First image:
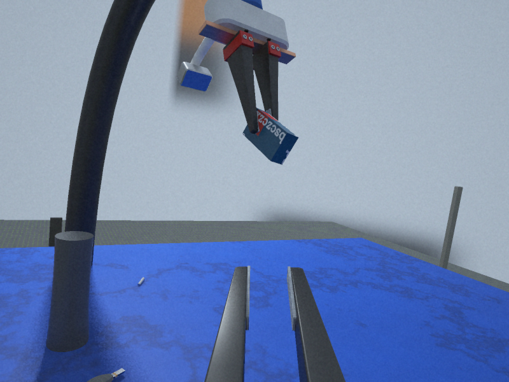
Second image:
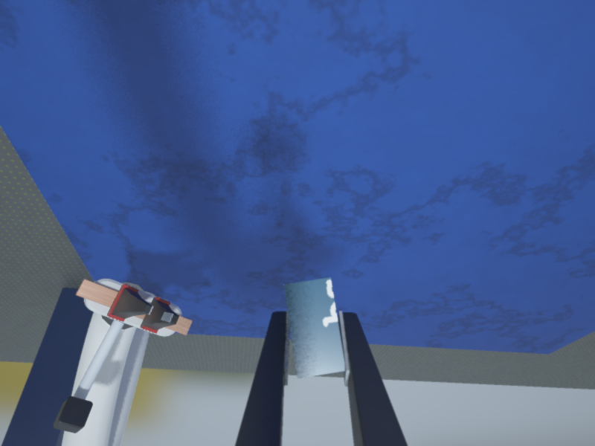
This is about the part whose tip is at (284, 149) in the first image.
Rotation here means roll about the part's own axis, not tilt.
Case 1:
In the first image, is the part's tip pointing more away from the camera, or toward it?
Toward
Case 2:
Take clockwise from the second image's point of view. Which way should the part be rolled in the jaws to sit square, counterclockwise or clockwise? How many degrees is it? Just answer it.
Clockwise, 9°
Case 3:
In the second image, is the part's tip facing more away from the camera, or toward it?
Away
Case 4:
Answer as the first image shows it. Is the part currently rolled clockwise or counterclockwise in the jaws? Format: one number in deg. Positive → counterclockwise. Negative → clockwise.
-9
